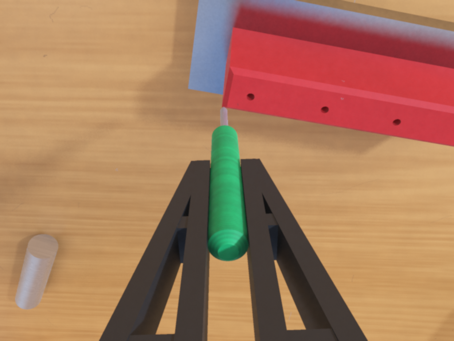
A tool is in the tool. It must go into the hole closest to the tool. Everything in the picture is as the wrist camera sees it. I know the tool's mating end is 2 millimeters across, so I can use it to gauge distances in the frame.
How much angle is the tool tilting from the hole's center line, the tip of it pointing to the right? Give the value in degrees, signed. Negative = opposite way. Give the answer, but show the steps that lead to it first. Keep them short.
Tip at (223, 107)
50 mm back along its center line: (226, 197)
If it were straight, that would be at (211, 243)
The difference has a component of 14.1 px to the right
At about 5.01 px/mm, that's 14.1 / 5.01 = 2.8 mm
Its rear end leans asin(2.8 / 50) = 3° that way, so its tip points to the left
So: -3
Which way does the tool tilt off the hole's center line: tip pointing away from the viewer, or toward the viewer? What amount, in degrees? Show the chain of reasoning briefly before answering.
Tip at (223, 107)
50 mm back along its center line: (226, 197)
If it were straight, that would be at (211, 243)
The difference has a component of 39.7 px toward the viewer
At about 3.22 px/mm, that's 39.7 / 3.22 = 12.3 mm
Its rear end leans asin(12.3 / 50) = 14° that way, so its tip points away from the viewer
So: away, 14°
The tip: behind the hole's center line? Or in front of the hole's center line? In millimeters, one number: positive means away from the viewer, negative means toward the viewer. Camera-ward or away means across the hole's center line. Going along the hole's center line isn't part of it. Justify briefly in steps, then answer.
Tip at (223, 107), hole at (250, 96)
Gap along the axis ≈ 4.9 mm
Pushed straight in, it lands at (224, 98)
Its miss has a component of 2.4 px away from the viewer
Scale that way ≈ 2.78 px/mm
Offset = 2.4 / 2.78 = 0.9 mm
So: 0.9
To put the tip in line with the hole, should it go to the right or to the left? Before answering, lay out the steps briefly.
Tip at (223, 107), hole at (250, 96)
Gap along the axis ≈ 4.9 mm
Pushed straight in, it lands at (224, 98)
Its miss has a component of 25.9 px to the left
Scale that way ≈ 3.25 px/mm
Offset = 25.9 / 3.25 = 8.0 mm
So: right
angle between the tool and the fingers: 0°
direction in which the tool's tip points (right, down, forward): [-0.02, -0.48, 0.88]
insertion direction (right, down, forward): [0.05, -0.68, 0.73]
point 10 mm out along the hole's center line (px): (250, 115)
